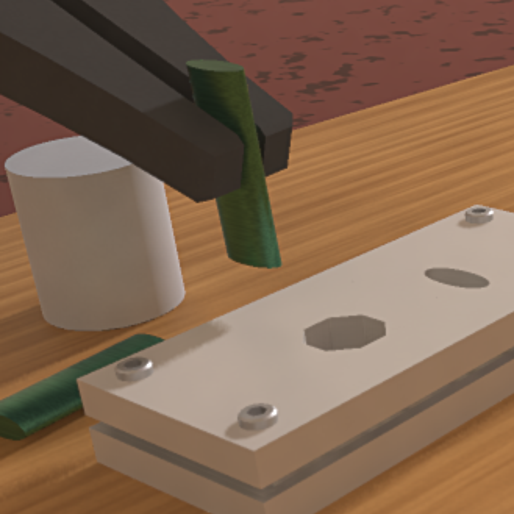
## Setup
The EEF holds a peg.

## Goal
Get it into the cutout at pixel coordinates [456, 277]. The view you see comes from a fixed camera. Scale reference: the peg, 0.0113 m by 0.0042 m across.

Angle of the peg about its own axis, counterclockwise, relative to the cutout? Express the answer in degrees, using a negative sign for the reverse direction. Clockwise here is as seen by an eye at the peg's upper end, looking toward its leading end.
2
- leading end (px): (254, 259)
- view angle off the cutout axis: 68°
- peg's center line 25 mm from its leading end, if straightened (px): (226, 97)
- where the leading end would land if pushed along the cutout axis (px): (260, 296)
